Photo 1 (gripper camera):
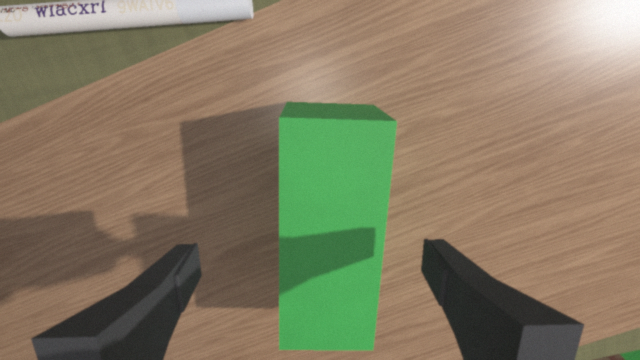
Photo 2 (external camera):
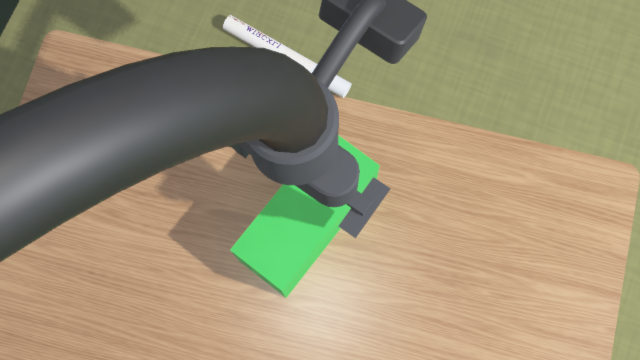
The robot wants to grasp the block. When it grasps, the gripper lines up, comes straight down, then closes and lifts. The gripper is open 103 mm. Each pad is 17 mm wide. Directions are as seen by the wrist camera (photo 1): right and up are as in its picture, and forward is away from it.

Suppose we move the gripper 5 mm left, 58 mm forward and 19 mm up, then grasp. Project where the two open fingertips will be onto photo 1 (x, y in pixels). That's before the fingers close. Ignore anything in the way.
[223, 208] and [388, 206]

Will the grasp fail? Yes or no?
No

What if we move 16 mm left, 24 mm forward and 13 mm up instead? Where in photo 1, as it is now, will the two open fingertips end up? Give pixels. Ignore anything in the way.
[184, 224] and [378, 220]

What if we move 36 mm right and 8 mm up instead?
[279, 241] and [499, 236]

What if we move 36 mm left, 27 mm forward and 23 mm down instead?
[149, 291] and [341, 287]

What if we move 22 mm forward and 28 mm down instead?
[214, 303] and [410, 299]
